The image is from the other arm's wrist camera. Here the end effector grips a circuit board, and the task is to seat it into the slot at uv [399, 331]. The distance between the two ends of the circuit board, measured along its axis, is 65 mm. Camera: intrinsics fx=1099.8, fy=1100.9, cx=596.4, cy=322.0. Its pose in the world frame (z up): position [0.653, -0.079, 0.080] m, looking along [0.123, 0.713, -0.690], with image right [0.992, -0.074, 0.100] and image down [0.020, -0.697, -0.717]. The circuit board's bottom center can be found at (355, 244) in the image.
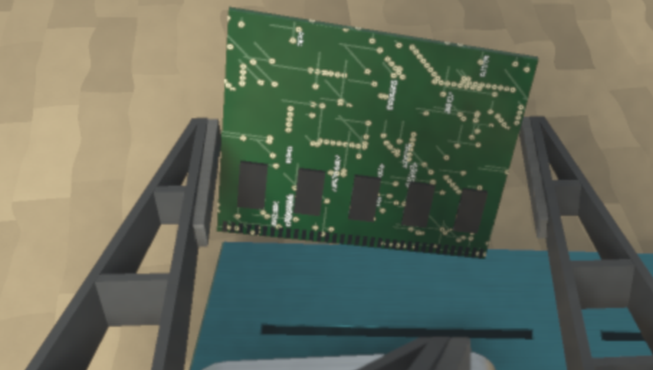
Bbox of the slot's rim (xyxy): [260, 324, 532, 338]
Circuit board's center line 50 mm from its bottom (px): (380, 89)
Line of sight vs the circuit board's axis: 49°
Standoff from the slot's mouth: 18.3 mm
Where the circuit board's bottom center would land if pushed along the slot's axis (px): (358, 294)
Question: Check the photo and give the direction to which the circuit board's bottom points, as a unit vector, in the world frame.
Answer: [-0.17, 0.00, -0.99]
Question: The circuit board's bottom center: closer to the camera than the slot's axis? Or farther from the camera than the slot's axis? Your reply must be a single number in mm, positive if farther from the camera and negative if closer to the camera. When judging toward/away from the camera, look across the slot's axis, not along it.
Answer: 15.9
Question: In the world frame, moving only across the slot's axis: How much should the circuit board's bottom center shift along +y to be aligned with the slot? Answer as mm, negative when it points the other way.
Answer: -14.8
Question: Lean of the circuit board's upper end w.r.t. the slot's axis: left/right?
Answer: Right
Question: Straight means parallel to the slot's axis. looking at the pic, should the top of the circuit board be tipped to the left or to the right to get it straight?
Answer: left
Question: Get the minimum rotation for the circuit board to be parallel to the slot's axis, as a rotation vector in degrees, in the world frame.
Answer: [0, -10, 0]
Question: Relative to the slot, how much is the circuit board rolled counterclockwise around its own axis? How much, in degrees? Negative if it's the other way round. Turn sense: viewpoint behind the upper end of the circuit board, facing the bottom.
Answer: 5
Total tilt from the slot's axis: 10°
